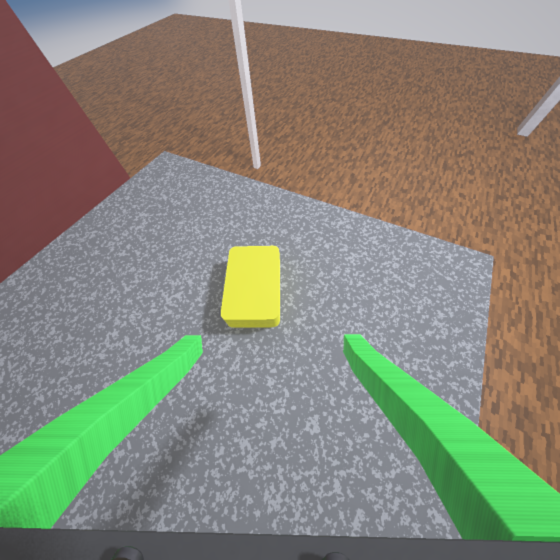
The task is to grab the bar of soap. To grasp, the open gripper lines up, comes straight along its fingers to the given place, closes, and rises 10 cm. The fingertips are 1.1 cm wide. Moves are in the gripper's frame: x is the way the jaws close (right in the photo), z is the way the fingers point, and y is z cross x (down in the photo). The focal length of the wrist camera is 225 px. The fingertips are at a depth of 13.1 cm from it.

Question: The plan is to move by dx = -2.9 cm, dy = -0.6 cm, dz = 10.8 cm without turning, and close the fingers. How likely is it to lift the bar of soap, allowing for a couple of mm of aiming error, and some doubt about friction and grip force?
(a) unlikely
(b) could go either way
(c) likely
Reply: b

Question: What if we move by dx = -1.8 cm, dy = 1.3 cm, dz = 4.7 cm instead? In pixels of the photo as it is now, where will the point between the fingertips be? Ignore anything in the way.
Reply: (253, 332)

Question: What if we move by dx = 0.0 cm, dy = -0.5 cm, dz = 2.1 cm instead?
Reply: (273, 322)

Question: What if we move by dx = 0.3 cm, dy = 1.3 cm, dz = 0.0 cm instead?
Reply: (278, 364)
